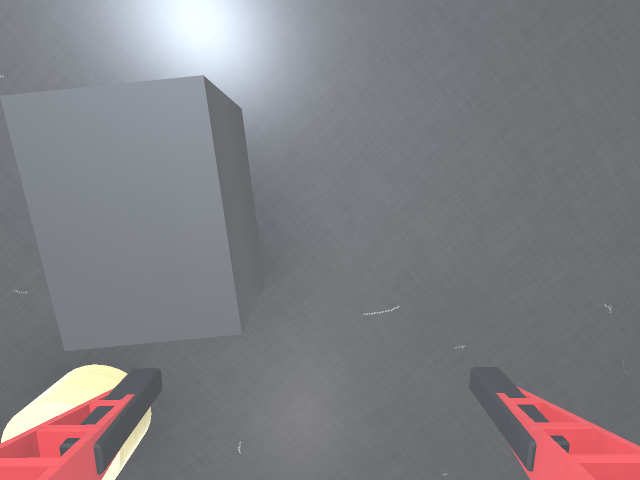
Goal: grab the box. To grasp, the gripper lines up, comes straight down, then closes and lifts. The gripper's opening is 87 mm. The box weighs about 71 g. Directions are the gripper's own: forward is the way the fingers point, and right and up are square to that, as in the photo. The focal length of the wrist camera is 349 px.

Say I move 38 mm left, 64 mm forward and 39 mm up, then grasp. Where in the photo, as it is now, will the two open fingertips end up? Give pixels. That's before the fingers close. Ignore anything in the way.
(131, 215) and (328, 215)

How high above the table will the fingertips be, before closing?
13 mm

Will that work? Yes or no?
No

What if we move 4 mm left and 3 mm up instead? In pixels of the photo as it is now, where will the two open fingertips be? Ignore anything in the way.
(148, 368) and (456, 367)

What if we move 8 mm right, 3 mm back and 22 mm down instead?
(194, 453) and (496, 452)

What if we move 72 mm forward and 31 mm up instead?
(223, 230) and (408, 230)

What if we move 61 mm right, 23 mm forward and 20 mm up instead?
(367, 284) and (621, 283)
